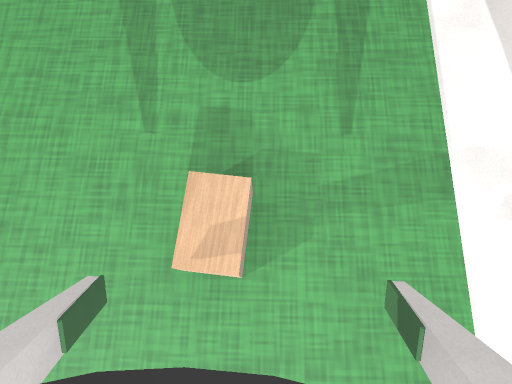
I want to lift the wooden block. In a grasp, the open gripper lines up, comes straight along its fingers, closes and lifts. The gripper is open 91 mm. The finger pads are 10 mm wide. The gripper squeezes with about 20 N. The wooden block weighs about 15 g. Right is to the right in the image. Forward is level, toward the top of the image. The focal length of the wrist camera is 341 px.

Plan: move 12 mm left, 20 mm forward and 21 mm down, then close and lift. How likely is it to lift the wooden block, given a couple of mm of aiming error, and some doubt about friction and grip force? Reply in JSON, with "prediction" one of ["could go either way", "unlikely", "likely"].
{"prediction": "could go either way"}
